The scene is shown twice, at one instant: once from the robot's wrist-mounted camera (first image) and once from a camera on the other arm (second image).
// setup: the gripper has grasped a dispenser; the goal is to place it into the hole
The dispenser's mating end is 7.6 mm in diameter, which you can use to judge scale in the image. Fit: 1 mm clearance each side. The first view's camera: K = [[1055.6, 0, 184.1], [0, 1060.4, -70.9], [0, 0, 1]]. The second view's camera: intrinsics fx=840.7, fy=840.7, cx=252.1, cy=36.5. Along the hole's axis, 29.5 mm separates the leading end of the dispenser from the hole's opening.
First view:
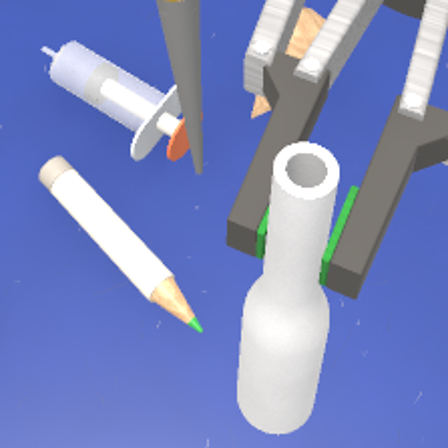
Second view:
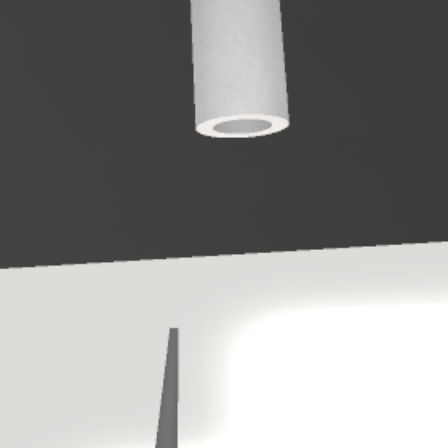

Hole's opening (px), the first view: [306, 169]
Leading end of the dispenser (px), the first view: [199, 171]
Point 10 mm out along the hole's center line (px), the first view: [310, 144]
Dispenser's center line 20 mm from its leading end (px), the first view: [191, 105]
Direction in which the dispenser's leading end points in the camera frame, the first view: [0.08, 0.75, 0.65]
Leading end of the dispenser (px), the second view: [174, 327]
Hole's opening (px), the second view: [242, 126]
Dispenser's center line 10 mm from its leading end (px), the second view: [170, 387]
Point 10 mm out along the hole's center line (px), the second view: [246, 188]
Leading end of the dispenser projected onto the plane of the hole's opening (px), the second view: [169, 167]
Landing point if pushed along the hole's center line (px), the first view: [198, 248]
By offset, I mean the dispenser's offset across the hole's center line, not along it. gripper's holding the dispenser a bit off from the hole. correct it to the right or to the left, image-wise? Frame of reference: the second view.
to the right
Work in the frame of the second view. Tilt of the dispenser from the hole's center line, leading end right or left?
Right
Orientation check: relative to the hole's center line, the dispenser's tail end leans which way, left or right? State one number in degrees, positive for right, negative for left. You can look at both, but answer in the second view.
-5.5
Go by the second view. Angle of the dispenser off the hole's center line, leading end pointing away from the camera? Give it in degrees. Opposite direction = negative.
0.1
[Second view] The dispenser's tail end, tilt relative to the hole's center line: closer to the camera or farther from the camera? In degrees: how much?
0.1 degrees closer
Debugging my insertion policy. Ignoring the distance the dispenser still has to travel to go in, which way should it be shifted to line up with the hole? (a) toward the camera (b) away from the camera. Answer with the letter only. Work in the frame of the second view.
a
